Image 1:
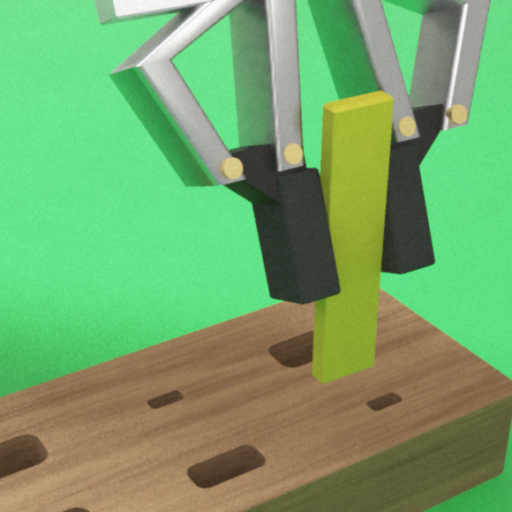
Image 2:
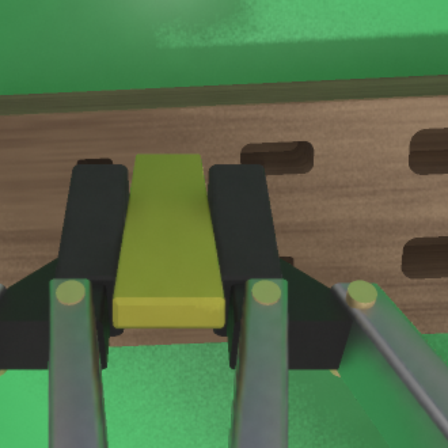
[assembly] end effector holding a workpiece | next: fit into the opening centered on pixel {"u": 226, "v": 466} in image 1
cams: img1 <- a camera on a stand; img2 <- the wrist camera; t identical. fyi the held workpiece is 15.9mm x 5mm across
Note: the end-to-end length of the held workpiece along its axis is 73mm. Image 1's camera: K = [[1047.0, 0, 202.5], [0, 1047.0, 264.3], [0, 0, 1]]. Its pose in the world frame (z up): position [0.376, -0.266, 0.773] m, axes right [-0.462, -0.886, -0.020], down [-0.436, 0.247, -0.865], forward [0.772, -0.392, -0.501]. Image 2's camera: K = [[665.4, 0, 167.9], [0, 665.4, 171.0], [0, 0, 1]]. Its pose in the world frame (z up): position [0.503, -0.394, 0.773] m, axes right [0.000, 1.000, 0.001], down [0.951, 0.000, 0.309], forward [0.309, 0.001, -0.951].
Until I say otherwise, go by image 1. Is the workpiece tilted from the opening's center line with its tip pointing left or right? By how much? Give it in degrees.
0.0°
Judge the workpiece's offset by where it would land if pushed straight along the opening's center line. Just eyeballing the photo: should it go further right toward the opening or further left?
It should go further left.
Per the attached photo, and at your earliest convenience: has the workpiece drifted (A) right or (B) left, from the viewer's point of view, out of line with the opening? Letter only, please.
A
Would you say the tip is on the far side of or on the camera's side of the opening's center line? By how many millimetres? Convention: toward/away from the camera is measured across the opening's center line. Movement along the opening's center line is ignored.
Far side, 11.4 mm
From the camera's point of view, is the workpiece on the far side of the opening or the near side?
The far side
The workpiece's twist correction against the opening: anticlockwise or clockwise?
The twist correction is anticlockwise.
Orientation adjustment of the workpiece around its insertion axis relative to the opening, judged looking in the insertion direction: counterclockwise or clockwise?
counterclockwise
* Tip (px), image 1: (342, 372)
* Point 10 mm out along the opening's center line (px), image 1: (226, 435)
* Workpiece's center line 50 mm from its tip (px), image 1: (353, 193)
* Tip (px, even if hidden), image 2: (168, 162)
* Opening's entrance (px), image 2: (277, 158)
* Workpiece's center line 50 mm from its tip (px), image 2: (168, 248)
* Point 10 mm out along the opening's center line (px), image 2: (283, 169)
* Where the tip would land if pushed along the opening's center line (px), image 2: (168, 138)
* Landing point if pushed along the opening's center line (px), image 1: (338, 441)
